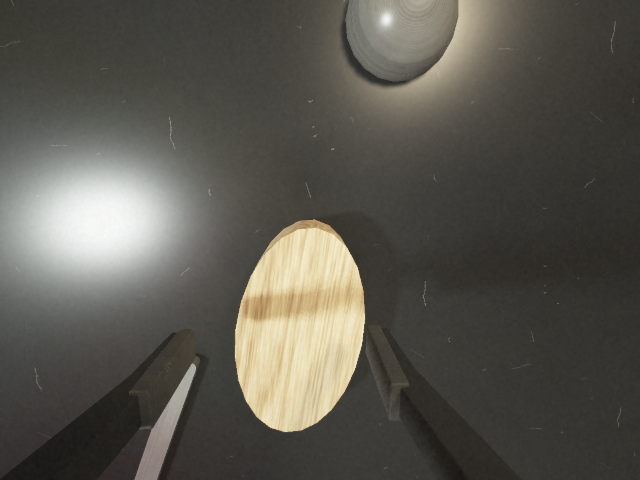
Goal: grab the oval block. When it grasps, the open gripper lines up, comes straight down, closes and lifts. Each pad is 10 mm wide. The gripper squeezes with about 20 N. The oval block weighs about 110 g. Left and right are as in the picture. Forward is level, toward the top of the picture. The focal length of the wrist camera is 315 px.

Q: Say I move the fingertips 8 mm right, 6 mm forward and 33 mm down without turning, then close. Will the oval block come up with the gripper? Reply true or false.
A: true
